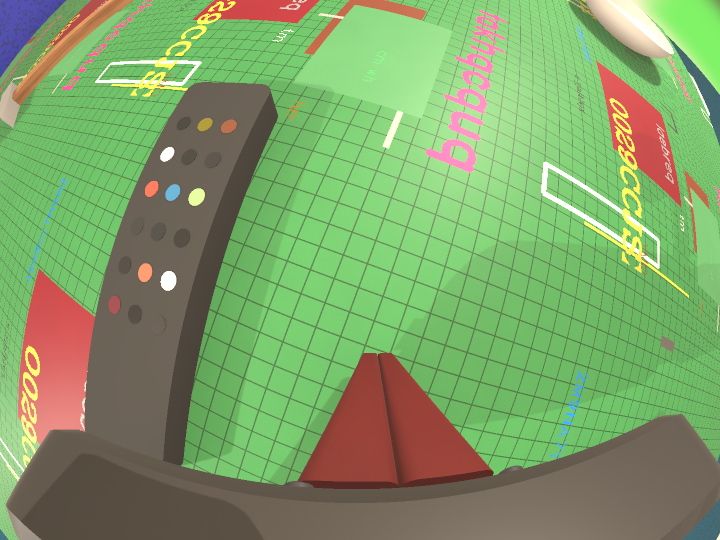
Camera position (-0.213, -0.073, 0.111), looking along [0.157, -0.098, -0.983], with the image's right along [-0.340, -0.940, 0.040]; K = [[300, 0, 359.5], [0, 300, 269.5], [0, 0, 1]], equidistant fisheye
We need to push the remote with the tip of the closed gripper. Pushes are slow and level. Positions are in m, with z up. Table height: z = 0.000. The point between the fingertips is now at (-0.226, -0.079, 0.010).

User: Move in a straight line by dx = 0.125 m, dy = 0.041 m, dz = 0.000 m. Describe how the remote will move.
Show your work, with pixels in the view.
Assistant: The push goes from (377, 357) to (199, 112).
In the view, it goes mostly up.
The center of mass is at (161, 266).
The push's line passes right of the center of mass.
Pushing up, right of the center of mass, turns it counterclockwise.
Answer: It slides, and turns counterclockwise by about 25° (seen from above).
